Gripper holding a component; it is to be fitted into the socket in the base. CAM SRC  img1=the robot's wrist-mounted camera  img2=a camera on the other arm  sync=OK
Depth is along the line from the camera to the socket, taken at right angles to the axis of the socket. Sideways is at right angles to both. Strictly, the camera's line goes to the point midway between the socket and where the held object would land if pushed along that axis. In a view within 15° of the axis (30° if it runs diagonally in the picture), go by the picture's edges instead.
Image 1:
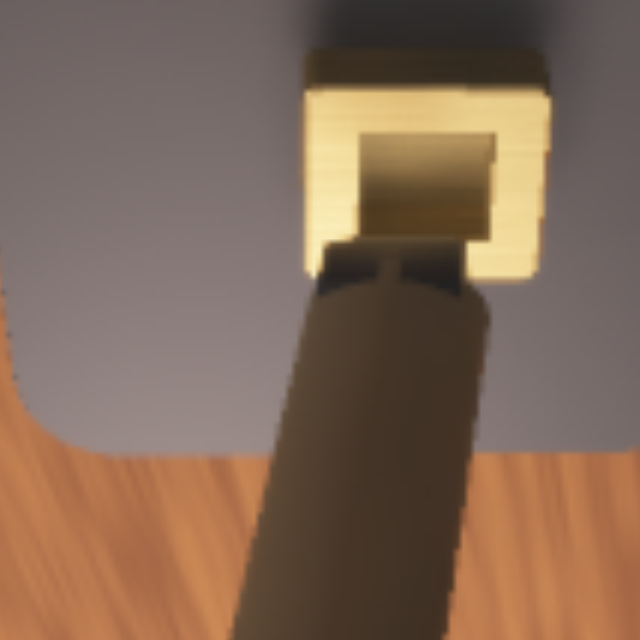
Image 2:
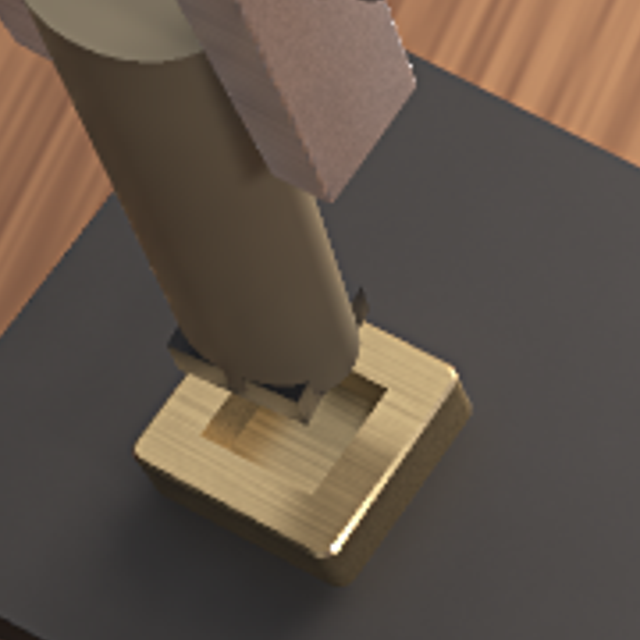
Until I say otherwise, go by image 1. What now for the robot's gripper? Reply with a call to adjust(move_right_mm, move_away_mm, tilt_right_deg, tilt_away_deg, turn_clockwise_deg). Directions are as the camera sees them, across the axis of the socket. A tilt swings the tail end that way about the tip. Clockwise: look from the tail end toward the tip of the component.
adjust(2.4, -0.2, 9, 3, 7)
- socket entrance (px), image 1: (425, 188)
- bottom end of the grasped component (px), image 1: (405, 274)
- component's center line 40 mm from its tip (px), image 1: (346, 595)
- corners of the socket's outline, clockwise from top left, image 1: (358, 133), (496, 133), (489, 241), (356, 241)
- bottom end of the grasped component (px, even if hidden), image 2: (281, 355)
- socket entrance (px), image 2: (294, 412)
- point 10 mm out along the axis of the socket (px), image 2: (264, 359)
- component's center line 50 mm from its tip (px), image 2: (172, 87)
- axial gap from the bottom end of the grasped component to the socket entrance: 12 mm
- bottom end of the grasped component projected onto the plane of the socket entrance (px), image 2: (317, 420)
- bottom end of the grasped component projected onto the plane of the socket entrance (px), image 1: (400, 191)
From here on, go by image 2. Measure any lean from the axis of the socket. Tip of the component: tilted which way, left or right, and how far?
3° to the left
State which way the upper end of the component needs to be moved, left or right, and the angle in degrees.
Left, 3 degrees
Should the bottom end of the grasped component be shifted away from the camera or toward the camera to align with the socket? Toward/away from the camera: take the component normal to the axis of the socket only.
away
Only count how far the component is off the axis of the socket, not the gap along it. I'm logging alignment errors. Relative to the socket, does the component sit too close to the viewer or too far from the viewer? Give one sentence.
It sits too close to the viewer.
